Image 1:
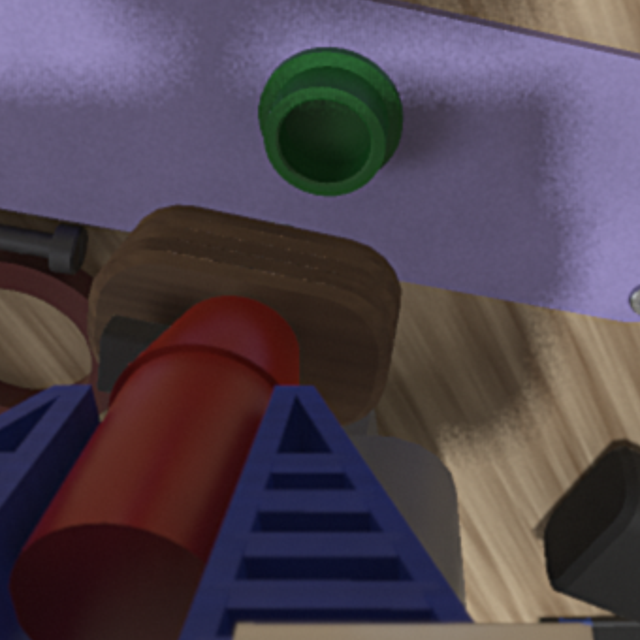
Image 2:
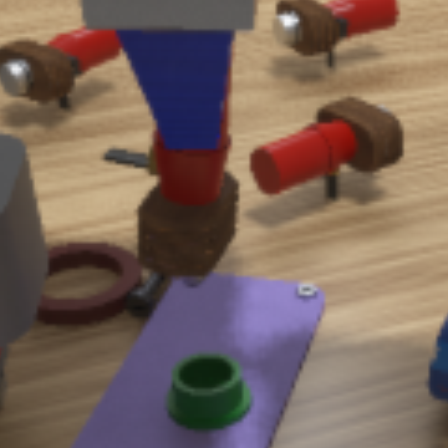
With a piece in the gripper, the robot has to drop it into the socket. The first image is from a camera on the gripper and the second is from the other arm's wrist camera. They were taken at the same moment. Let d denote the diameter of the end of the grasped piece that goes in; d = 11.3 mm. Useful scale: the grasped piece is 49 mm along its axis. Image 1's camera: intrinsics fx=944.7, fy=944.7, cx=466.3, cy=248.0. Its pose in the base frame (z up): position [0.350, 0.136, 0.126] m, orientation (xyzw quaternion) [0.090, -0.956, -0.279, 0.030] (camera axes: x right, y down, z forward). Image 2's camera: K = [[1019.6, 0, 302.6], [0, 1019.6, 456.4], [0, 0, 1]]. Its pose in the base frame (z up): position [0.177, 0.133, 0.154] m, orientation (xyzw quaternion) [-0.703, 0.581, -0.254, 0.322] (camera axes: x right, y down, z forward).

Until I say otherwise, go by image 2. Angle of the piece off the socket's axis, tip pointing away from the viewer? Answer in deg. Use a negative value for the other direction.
-1

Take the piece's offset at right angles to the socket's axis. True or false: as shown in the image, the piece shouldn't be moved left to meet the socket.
True

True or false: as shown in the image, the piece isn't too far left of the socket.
False

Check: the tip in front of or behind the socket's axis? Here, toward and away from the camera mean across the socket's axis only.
behind

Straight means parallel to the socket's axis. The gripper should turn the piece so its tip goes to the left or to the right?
So the tip goes to the right.
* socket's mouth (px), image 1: (324, 143)
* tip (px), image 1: (275, 265)
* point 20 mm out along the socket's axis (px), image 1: (304, 220)
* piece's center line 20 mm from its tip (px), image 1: (231, 363)
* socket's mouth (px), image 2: (206, 372)
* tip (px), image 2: (187, 268)
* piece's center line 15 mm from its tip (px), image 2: (189, 205)
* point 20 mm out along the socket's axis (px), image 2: (198, 299)
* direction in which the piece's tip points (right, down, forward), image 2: [-0.10, 0.76, 0.64]
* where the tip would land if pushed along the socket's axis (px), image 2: (197, 366)
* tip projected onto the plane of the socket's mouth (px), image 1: (307, 157)

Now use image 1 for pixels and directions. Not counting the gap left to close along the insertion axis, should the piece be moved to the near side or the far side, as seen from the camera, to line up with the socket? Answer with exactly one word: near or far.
near

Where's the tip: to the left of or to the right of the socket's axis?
left
